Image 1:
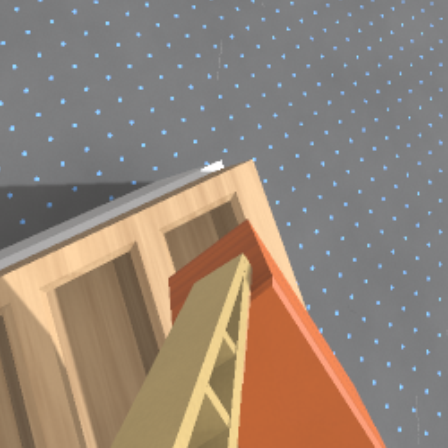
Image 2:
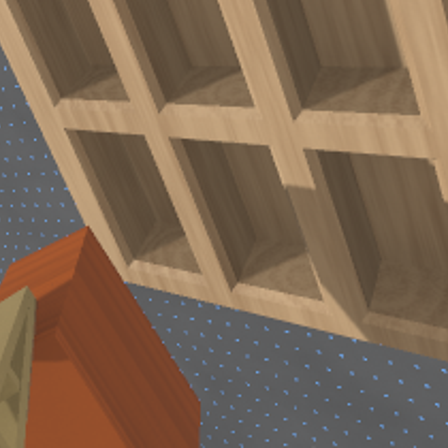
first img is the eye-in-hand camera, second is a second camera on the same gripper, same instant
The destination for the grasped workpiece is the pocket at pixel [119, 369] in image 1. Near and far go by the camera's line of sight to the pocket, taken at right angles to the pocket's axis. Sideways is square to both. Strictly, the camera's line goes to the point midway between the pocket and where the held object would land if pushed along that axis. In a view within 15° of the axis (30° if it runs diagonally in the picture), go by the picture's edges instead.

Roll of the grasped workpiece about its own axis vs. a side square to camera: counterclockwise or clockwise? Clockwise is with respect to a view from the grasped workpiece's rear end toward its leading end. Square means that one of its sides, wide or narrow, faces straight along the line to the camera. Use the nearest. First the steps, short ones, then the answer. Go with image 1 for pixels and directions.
Across its leading end, its midline runs from (226, 359) to (296, 302)
Square to the camera, that would run from (221, 349) to (300, 311)
So it's rolled about 13° counterclockwise
=> Counterclockwise
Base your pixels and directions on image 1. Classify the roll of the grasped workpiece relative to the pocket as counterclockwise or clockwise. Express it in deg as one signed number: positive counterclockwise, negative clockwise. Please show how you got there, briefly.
Across its leading end, its midline runs from (226, 359) to (296, 302)
Matched to the pocket, that would run from (221, 347) to (301, 313)
So it's rolled about 16° counterclockwise
=> 16
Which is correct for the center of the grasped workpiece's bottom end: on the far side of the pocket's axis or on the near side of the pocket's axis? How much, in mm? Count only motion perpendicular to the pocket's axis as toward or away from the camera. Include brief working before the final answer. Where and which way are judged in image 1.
Image 1: leading end at (261, 330), pocket at (119, 369)
Image 2: leading end at (104, 328), pocket at (249, 225)
Let g be the gap along the axis, d the offset away from image 1's camera, and s the offset downward in image 1
s ≈ -12.7 mm
In image 1 it looks 30.8 mm out along the axis: 0.35 g + 0.93 d + 0.08 s = 30.8
In image 2 it looks 37.4 mm out along the axis: 0.8 g - 0.02 d - 0.6 s = 37.4
Solving: g = 37.7 mm, d = 20.0 mm
=> 20.0 mm to the far side
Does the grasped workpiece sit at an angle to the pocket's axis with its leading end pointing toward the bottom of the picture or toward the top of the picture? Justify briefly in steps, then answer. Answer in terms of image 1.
Leading end at (261, 330)
30 mm back along its center line: (287, 405)
If it were straight, that would be at (332, 336)
The difference has a component of 75.5 px toward the bottom of the picture
At about 5.85 px/mm, that's 75.5 / 5.85 = 12.9 mm
Its rear end leans asin(12.9 / 30) = 25° that way, so its leading end points toward the top of the picture
=> Up
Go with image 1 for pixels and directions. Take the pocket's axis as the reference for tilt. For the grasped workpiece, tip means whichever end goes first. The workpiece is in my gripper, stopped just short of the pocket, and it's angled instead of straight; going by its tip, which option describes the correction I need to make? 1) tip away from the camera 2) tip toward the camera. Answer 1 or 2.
2
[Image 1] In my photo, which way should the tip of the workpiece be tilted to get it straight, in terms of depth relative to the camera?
Toward the camera
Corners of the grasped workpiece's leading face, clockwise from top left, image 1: (173, 277), (245, 222), (346, 381), (278, 440)
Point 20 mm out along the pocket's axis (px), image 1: (148, 376)
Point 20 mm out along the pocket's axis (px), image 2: (221, 289)
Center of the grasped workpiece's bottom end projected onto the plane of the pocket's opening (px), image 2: (170, 211)
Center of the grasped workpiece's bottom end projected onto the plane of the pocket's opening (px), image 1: (195, 324)
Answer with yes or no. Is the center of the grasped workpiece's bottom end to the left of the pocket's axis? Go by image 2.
Yes
